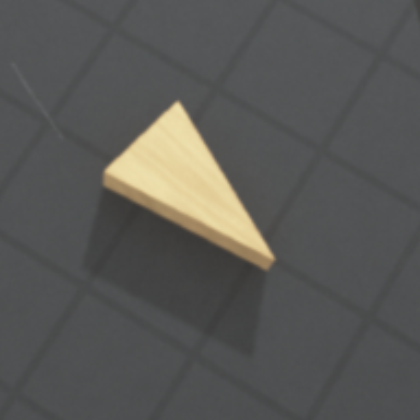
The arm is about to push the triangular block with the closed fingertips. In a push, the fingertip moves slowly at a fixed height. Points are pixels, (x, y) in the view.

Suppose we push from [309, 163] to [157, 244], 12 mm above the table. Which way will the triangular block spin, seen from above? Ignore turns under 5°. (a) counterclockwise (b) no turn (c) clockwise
c

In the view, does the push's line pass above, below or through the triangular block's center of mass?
Below it

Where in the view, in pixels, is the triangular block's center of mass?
[183, 183]

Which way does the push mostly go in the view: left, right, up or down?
left
